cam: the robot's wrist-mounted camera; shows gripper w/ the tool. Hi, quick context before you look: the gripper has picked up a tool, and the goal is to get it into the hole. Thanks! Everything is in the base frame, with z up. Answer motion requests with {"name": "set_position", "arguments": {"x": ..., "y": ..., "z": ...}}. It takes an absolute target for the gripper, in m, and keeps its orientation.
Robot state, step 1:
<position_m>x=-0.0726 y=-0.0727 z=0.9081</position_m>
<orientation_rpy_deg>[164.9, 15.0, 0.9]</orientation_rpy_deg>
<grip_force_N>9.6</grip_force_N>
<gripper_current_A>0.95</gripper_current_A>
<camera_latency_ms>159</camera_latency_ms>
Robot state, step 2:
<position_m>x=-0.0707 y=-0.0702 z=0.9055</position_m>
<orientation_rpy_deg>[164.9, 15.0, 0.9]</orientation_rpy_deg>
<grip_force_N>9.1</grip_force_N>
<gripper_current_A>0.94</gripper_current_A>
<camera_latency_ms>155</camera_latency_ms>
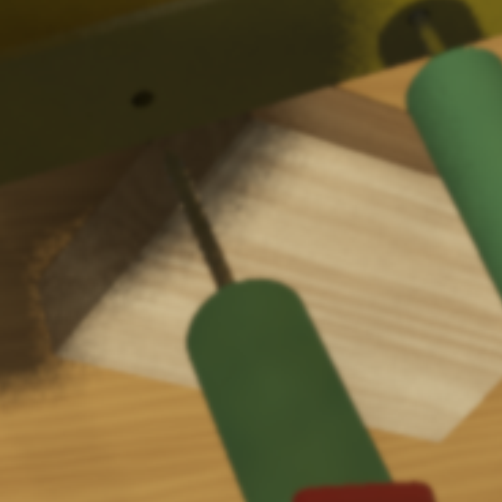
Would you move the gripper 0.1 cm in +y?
{"name": "set_position", "arguments": {"x": -0.0707, "y": -0.0692, "z": 0.9055}}
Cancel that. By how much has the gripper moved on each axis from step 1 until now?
x=0.0019 y=0.0025 z=-0.0026
